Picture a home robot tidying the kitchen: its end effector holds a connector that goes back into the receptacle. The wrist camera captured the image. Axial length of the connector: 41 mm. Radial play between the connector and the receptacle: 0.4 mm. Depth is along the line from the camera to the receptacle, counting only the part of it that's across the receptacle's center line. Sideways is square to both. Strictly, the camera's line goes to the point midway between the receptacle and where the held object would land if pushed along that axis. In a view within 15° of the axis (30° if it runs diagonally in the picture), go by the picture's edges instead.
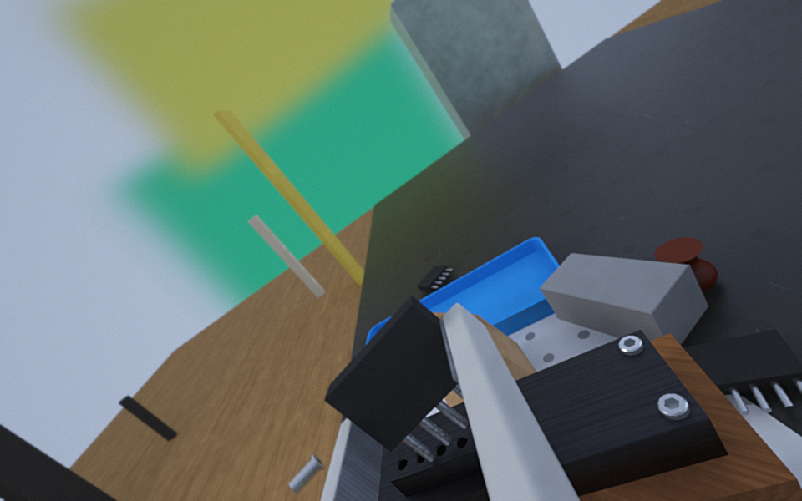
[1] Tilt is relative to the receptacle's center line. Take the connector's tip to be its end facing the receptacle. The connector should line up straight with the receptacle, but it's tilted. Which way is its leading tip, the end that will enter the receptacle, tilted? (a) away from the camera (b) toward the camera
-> b

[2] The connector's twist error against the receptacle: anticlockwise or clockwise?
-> The twist error is anticlockwise.

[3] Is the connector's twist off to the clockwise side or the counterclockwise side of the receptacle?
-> counterclockwise

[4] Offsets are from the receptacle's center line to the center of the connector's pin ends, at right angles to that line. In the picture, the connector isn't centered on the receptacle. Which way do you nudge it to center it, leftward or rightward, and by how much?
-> Leftward, 11 mm

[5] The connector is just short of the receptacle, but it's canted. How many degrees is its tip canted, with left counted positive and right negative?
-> -8°

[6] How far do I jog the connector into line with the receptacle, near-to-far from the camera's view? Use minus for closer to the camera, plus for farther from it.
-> +6 mm
